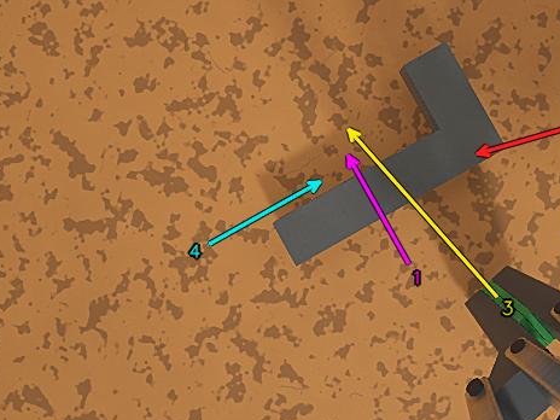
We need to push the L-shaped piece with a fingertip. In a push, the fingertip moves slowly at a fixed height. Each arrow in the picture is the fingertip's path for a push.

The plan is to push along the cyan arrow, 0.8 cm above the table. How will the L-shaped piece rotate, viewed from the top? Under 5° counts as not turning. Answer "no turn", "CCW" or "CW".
no turn
